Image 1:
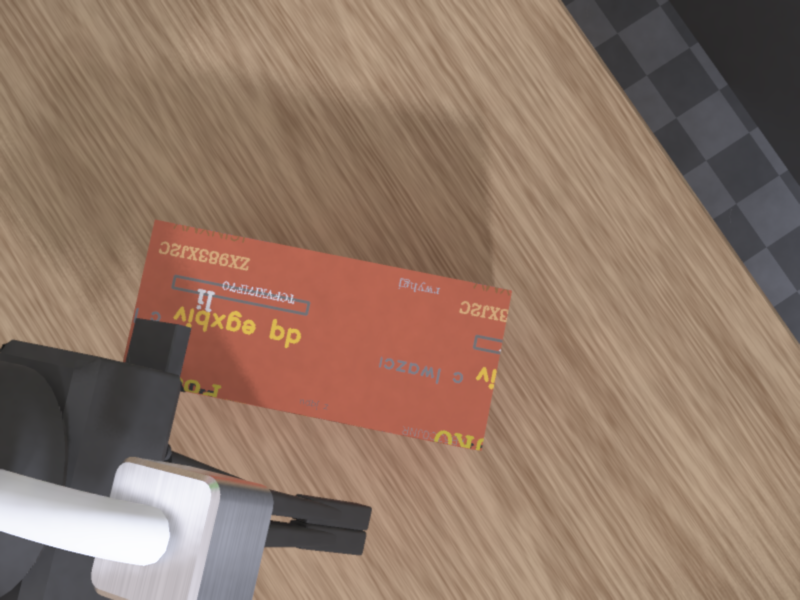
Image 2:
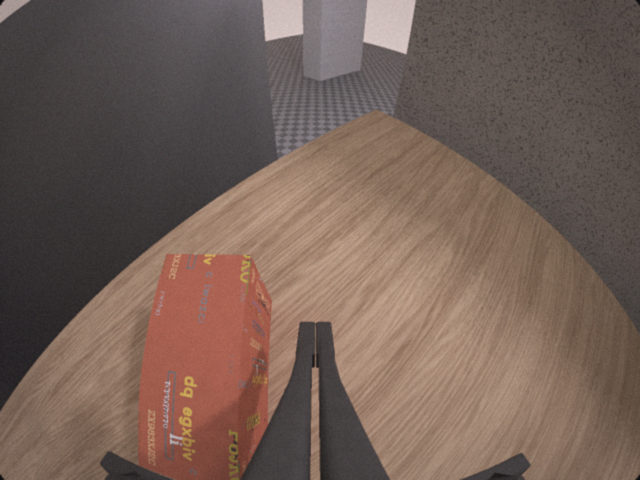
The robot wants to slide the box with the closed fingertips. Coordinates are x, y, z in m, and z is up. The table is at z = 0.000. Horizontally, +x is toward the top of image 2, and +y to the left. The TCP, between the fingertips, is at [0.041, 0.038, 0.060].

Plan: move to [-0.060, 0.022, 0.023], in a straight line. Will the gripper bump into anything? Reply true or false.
false

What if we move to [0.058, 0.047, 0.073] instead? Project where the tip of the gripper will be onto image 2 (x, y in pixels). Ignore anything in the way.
[299, 291]

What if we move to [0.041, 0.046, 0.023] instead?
[304, 339]

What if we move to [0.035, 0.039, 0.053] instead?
[314, 340]

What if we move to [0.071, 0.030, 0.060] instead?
[329, 279]

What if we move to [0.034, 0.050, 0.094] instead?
[287, 325]

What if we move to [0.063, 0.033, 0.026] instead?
[323, 307]
